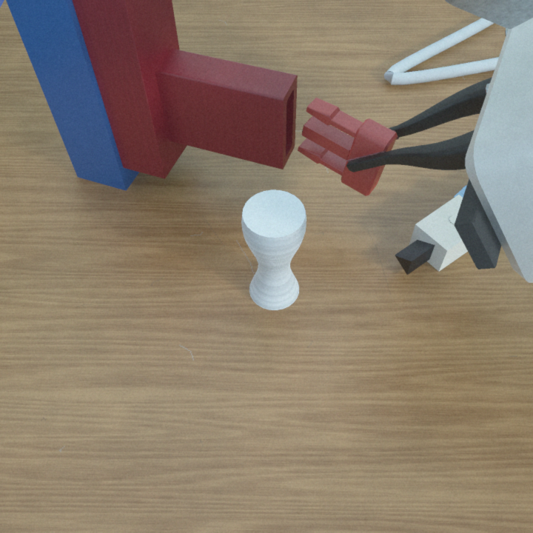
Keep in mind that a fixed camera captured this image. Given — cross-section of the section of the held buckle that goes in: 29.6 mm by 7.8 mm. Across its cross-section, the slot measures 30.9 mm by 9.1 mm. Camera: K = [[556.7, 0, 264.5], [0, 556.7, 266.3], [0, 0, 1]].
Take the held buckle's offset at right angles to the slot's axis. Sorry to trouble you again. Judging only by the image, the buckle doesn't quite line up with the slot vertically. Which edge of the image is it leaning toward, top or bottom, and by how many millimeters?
Top, 1.4 mm

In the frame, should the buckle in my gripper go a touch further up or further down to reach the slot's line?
down

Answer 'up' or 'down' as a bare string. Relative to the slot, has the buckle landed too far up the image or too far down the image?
up

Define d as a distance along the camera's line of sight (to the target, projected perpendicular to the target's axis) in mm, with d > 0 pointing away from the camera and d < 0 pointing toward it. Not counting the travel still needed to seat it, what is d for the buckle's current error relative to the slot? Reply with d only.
8.4

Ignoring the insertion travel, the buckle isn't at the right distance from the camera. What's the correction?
Bring it closer to the camera.

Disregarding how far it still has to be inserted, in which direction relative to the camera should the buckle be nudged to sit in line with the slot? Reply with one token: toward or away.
toward

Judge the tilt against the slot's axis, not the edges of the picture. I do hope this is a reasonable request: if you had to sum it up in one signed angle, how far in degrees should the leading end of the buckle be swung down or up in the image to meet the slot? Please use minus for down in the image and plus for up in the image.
-14.7°

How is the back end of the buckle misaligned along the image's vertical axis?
Tilted down

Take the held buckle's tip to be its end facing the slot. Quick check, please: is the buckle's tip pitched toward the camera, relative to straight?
No

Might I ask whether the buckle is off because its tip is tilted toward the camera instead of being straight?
No

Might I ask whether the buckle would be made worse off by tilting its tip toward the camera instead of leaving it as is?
No
